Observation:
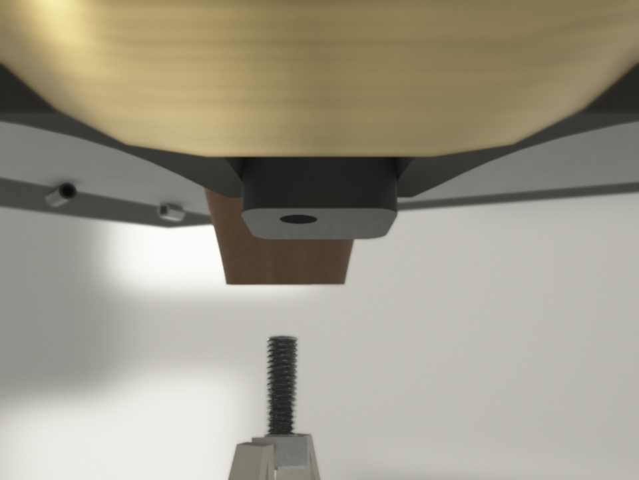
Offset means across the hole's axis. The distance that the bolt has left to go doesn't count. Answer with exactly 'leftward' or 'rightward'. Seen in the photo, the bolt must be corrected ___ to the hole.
rightward
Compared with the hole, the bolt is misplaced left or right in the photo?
Left
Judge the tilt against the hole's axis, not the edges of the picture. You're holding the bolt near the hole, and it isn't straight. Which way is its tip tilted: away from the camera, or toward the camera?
away
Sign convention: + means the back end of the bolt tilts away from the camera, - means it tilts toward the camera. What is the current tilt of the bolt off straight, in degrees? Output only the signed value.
-8.2
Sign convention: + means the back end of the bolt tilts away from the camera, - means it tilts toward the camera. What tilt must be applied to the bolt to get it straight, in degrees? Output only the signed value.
+8.2
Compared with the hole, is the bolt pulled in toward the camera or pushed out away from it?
Pushed out
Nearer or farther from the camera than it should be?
farther
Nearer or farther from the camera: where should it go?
nearer
